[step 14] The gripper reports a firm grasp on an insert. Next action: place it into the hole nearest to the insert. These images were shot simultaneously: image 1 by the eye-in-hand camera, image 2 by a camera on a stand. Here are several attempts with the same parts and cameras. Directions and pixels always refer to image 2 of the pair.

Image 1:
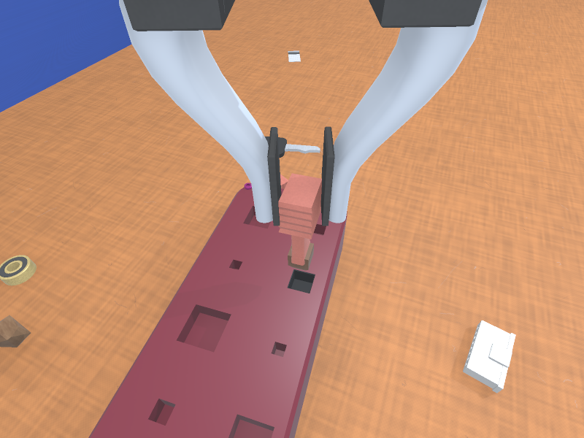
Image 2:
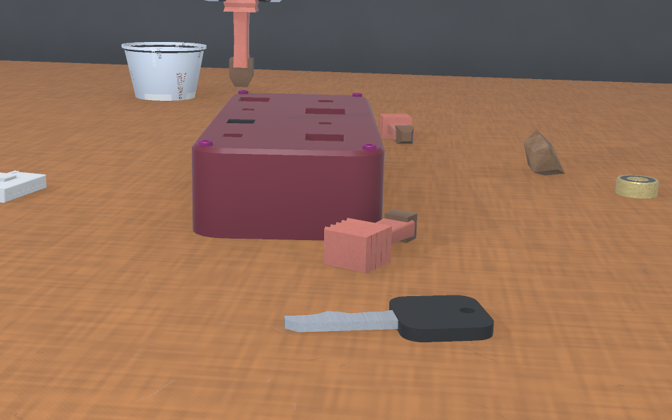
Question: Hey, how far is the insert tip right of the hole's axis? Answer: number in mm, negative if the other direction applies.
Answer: 0.2
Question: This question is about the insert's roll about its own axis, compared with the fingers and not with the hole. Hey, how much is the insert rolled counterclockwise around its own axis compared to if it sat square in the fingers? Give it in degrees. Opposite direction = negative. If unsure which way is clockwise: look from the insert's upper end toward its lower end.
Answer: -16
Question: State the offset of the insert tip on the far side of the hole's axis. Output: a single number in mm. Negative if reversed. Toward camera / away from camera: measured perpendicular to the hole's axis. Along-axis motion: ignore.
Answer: 0.5
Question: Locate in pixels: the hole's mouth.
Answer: [241, 121]
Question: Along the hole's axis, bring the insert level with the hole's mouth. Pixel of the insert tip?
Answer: [241, 121]

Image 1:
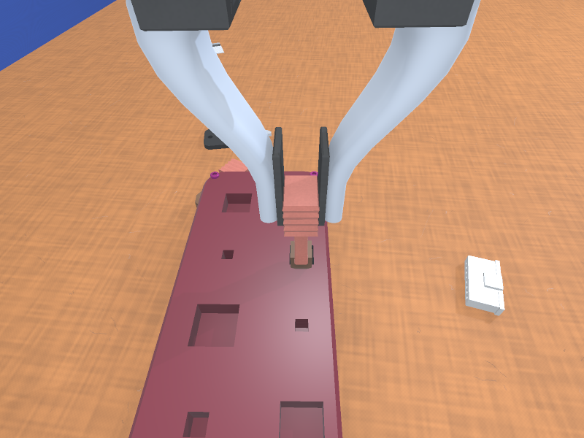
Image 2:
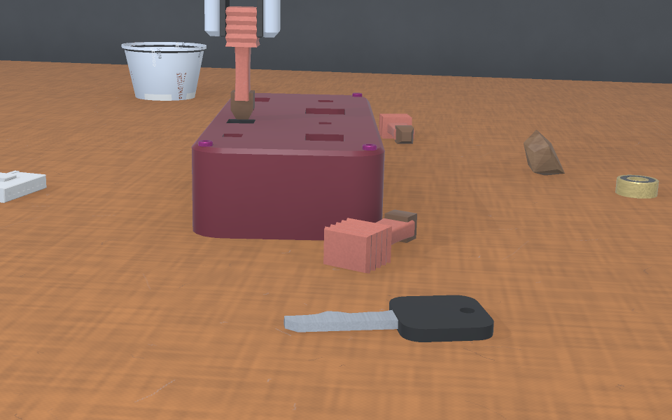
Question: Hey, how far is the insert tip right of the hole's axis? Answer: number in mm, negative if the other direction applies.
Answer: 0.6
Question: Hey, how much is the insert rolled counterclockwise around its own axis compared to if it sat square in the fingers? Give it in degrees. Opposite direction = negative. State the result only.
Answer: 0
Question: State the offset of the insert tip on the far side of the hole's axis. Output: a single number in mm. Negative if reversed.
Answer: 5.2
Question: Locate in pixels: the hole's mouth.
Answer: [241, 121]
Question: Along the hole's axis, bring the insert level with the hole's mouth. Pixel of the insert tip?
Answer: [242, 119]

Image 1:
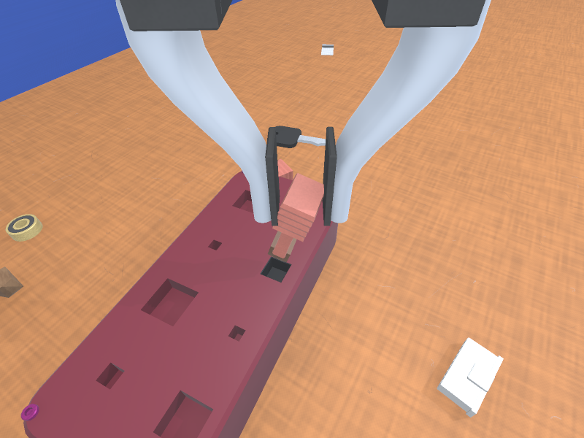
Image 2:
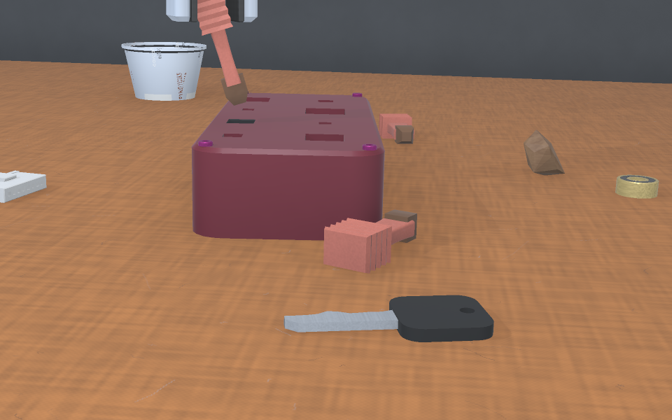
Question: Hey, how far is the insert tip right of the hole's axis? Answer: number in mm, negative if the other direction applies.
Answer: -0.5
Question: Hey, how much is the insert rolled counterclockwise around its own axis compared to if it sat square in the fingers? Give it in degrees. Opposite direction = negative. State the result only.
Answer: -19
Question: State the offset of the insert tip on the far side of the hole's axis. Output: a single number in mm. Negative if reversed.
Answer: -3.0
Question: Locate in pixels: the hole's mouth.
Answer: [241, 121]
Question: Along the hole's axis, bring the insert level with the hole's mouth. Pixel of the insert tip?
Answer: [239, 122]

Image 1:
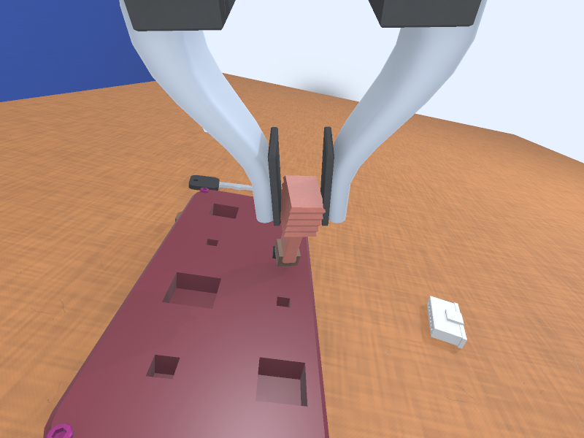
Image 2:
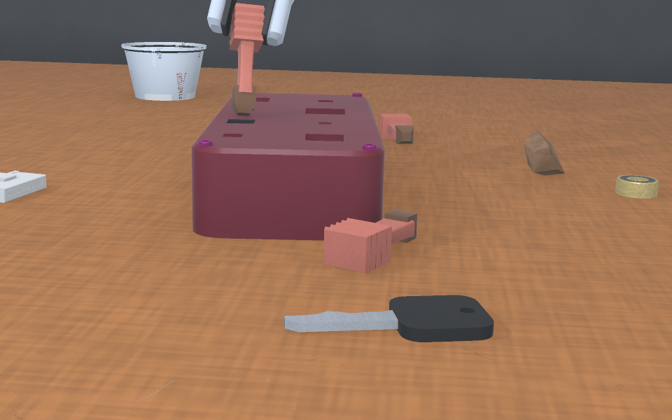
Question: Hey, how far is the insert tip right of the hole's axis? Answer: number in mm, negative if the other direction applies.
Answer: 0.9
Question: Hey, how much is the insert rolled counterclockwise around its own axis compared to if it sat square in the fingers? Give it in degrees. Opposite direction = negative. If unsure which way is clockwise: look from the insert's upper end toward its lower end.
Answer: 10
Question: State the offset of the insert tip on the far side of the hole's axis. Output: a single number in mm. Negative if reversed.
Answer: 8.7
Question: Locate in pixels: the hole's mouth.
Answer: [241, 121]
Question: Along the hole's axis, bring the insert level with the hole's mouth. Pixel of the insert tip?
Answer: [243, 117]

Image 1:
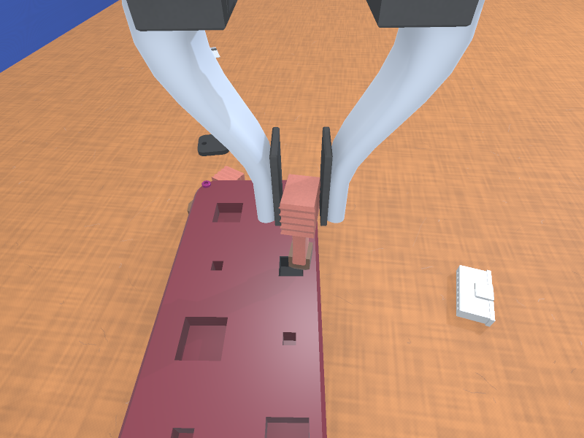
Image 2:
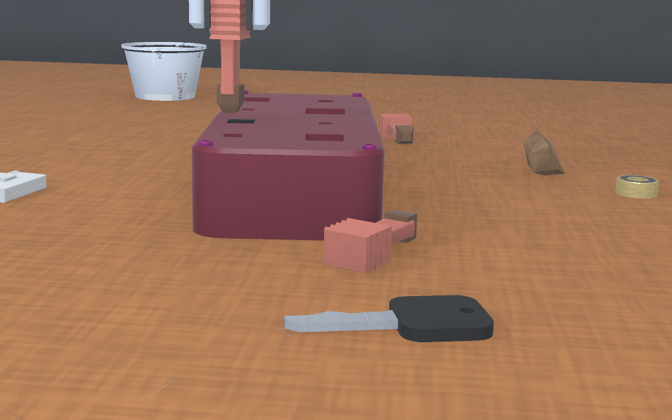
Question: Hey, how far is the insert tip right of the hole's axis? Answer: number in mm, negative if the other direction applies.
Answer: -4.0
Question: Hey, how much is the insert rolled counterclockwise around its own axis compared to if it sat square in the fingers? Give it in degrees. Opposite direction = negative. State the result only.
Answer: -9
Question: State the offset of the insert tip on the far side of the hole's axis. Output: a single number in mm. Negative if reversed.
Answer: 2.0
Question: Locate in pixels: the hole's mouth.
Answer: [241, 121]
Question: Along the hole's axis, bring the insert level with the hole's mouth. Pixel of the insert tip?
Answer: [230, 120]

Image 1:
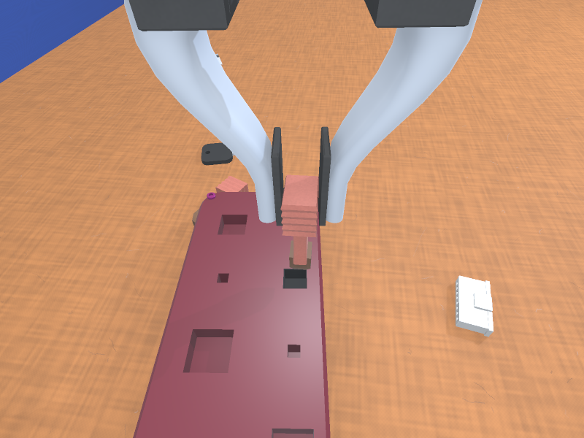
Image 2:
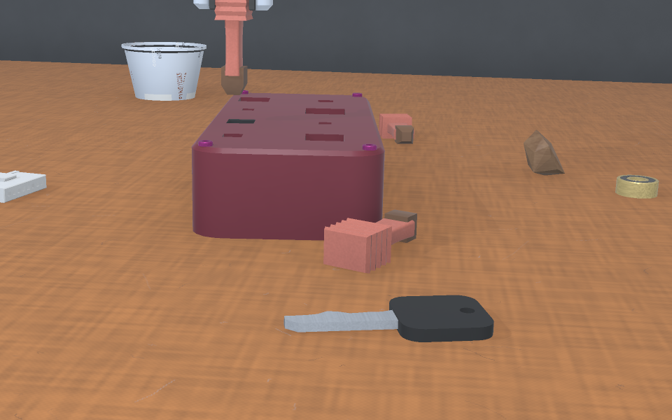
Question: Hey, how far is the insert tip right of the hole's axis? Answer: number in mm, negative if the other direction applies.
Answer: -2.6
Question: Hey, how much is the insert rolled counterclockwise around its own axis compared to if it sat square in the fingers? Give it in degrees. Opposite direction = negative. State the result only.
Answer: -4
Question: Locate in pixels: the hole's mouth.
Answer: [241, 121]
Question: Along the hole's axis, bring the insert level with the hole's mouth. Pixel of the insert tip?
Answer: [234, 121]
